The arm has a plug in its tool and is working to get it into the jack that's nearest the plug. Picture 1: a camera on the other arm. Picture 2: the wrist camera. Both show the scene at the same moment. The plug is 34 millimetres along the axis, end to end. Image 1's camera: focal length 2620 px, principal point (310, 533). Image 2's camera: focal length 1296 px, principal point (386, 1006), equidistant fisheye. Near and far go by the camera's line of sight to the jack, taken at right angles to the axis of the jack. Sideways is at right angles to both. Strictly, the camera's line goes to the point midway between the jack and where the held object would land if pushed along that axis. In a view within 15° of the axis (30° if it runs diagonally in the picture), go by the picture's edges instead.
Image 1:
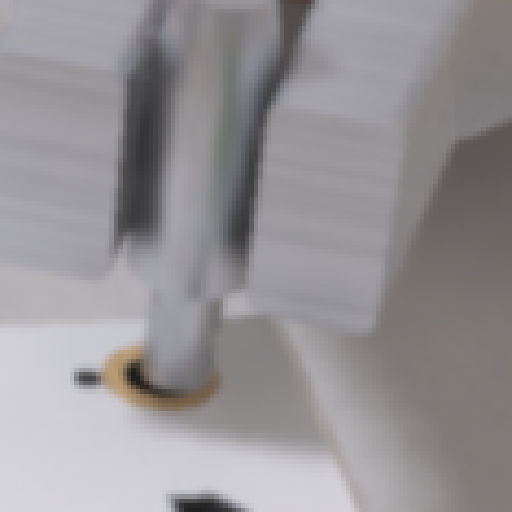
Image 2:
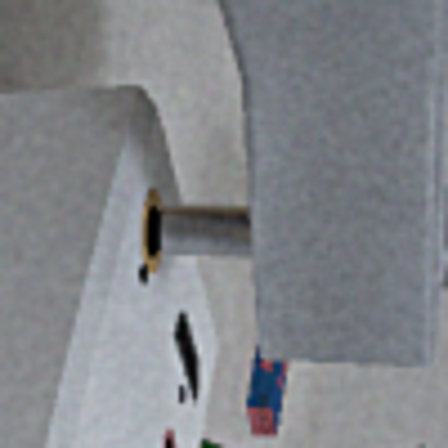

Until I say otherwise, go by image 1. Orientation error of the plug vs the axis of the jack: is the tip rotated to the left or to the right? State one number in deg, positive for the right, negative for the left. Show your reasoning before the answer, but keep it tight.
Tip at (175, 378)
30 mm back along its center line: (222, 33)
If it were straight, that would be at (213, 19)
The difference has a component of 10.0 px to the right
At about 14.57 px/mm, that's 10.0 / 14.57 = 0.7 mm
Its back end leans asin(0.7 / 30) = 1° that way, so its tip points to the left
Answer: -1
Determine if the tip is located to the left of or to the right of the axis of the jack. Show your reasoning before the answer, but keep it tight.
Tip at (175, 378), jack at (161, 376)
Gap along the axis ≈ 0.3 mm
Pushed straight in, it lands at (175, 381)
Its miss has a component of 14.6 px to the right
Scale that way ≈ 13.17 px/mm
Offset = 14.6 / 13.17 = 1.1 mm
Answer: right
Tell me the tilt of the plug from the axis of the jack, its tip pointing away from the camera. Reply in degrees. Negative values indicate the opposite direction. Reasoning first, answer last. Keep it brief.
If it were straight, the plug would be seen about 56° from end-on
It's seen about 52° from end-on
Its back end leans 56 - 52 = 4° nearer to the camera, so its tip points further from the camera
Answer: 4
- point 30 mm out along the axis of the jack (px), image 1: (197, 19)
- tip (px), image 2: (158, 228)
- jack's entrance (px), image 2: (152, 231)
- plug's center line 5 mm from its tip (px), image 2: (207, 230)
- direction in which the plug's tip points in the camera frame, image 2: [-1.00, -0.09, -0.03]
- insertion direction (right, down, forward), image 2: [-0.99, -0.09, 0.04]
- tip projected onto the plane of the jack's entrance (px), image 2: (155, 228)
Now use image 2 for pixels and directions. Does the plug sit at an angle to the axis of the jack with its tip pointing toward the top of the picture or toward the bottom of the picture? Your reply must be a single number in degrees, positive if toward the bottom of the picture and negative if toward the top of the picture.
-2
